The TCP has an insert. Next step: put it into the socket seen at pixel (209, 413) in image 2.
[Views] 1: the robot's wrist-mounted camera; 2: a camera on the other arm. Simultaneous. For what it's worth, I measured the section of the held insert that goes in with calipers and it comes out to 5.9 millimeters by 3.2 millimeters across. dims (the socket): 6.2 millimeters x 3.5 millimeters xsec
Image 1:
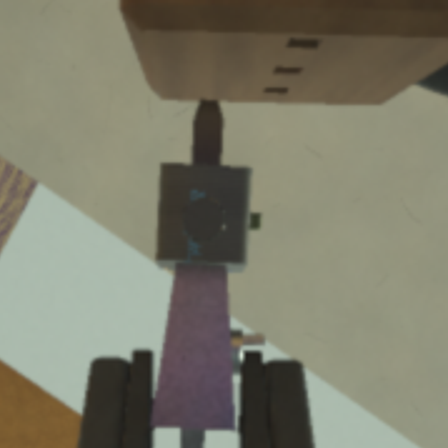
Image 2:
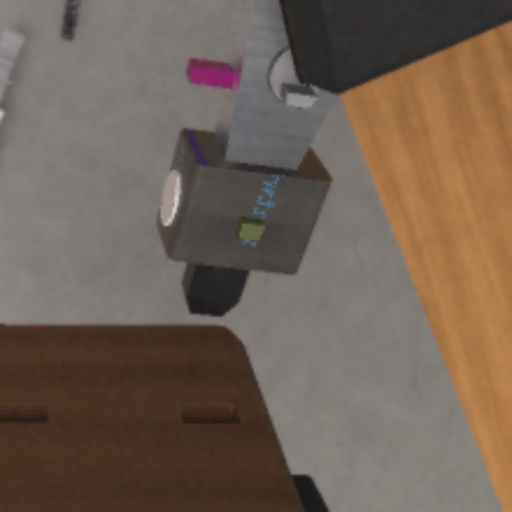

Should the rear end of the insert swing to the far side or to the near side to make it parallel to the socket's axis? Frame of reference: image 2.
near side

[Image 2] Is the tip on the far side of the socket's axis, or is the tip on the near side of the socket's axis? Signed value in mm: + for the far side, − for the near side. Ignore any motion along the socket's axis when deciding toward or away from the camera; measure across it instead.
9.7

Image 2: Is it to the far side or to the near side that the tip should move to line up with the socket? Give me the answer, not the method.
near side

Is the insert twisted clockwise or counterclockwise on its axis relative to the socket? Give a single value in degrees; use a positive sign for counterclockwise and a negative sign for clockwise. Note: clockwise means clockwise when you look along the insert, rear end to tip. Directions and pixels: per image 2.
0

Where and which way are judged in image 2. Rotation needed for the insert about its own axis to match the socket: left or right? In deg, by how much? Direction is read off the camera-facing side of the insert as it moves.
0°

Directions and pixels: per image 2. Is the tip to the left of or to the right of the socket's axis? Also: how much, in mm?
2.8 mm left
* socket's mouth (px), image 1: (304, 43)
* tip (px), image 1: (209, 103)
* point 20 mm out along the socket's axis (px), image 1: (297, 231)
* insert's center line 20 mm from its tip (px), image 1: (199, 288)
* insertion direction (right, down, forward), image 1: [0.02, -0.99, -0.16]
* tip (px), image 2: (204, 310)
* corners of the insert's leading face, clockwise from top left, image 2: (186, 304), (218, 308), (221, 317), (189, 313)
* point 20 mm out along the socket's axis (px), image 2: (246, 243)
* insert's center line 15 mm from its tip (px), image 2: (246, 180)
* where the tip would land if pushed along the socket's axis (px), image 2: (194, 359)
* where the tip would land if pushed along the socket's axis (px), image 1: (210, 40)

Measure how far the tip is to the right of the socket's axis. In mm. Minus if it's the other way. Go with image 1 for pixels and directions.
-10.0

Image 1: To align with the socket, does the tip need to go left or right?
right
